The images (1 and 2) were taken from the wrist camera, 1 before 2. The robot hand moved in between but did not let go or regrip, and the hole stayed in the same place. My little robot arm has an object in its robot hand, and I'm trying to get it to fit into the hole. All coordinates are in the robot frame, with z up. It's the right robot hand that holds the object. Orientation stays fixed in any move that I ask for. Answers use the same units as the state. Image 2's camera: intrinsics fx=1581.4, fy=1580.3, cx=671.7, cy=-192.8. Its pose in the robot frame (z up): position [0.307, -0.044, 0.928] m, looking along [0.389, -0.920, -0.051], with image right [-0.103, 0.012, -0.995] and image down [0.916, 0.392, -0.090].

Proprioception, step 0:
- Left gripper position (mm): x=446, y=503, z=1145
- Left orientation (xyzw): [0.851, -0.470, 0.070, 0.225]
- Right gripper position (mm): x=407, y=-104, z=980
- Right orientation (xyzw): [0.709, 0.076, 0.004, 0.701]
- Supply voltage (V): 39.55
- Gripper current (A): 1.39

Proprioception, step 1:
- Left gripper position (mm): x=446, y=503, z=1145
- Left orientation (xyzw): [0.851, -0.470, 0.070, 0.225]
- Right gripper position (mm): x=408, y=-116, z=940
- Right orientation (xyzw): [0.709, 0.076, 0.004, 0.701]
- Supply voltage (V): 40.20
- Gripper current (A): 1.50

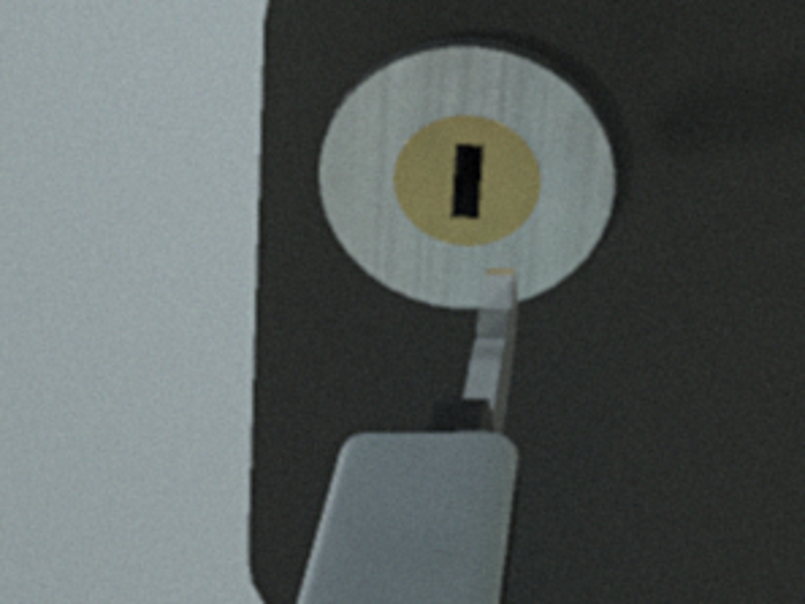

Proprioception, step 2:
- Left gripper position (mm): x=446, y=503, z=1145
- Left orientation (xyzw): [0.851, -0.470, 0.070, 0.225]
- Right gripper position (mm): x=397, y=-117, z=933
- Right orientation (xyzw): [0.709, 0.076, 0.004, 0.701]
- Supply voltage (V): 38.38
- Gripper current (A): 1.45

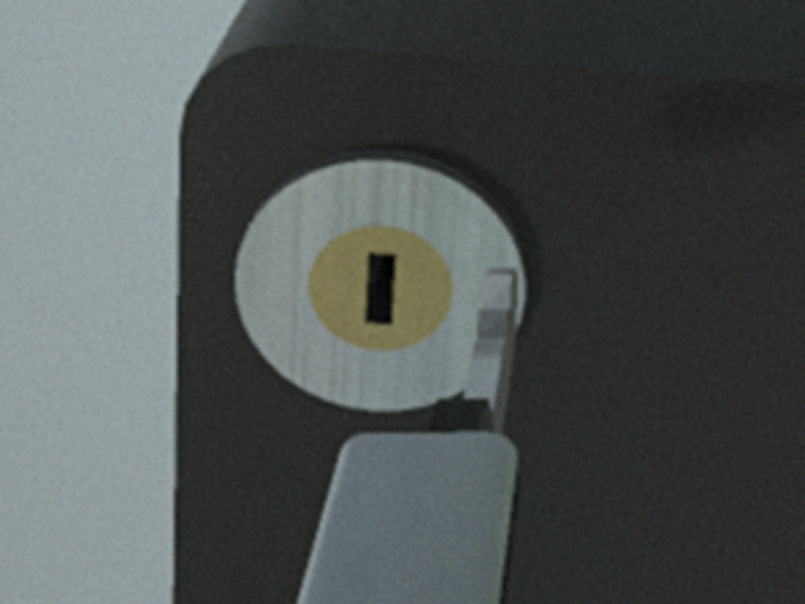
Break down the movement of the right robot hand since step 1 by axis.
x=-11, y=-1, z=-7

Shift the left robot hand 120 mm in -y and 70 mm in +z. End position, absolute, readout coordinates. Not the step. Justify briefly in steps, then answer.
Now at x=446, y=503, z=1145
Move by x=0, y=-120, z=70
x: 446 + 0 = 446
y: 503 - 120 = 383
z: 1145 + 70 = 1215
Final answer: x=446, y=383, z=1215
